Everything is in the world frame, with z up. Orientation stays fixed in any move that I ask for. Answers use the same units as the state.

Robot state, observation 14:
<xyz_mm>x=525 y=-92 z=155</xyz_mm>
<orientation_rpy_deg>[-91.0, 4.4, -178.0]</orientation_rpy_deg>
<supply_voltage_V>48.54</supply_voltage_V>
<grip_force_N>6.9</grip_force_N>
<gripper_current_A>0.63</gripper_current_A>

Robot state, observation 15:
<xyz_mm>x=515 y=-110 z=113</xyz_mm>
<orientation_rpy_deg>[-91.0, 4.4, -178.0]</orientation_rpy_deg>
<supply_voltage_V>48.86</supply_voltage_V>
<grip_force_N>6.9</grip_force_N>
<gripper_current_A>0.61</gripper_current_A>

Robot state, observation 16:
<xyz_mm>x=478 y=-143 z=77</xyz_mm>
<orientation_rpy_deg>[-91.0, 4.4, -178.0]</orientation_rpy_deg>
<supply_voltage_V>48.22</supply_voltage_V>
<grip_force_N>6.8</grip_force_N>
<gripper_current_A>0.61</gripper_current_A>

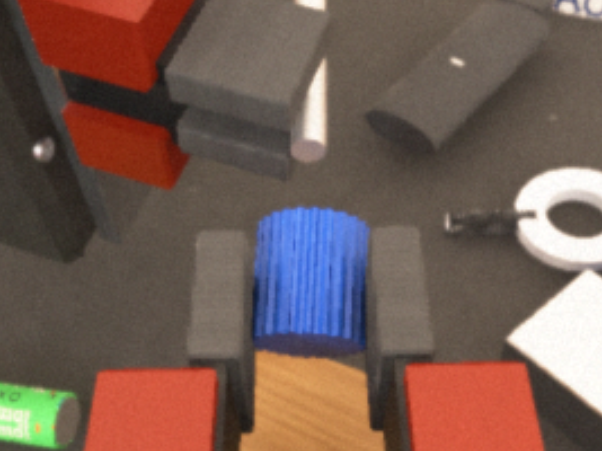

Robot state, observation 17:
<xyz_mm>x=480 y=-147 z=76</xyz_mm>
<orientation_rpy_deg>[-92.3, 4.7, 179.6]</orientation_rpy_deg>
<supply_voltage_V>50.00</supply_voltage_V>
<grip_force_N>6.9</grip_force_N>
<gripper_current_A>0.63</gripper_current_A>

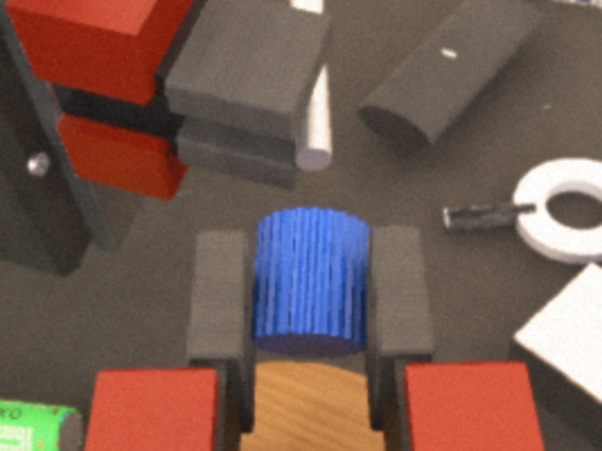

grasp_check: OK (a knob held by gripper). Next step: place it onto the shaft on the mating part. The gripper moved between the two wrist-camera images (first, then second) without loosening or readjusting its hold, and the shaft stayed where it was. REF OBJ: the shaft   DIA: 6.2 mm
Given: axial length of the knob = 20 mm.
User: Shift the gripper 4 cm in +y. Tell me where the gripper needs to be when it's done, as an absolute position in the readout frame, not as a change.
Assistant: x=480 y=-107 z=76
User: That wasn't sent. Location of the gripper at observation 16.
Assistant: x=478 y=-143 z=77
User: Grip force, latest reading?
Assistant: 6.9 N
